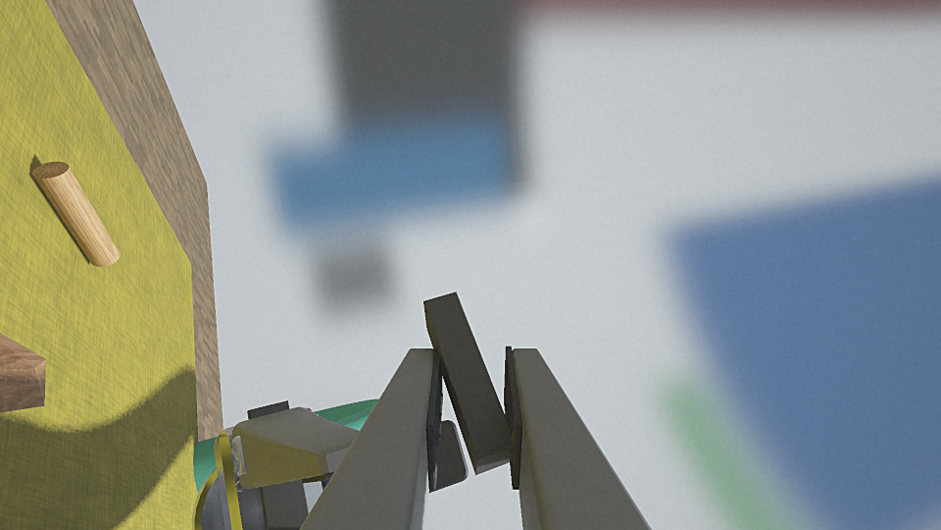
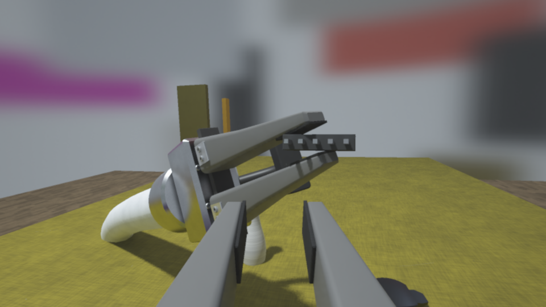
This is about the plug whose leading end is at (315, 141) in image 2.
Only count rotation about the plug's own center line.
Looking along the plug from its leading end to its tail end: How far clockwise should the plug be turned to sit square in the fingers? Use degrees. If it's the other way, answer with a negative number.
-19.5
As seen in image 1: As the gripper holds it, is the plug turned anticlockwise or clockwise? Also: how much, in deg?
anticlockwise, 19.5°
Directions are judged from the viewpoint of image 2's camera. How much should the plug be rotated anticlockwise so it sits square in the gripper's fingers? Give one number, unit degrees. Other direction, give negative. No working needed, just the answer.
19.5
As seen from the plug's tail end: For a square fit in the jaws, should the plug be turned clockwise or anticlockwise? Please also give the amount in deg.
clockwise, 19.5°
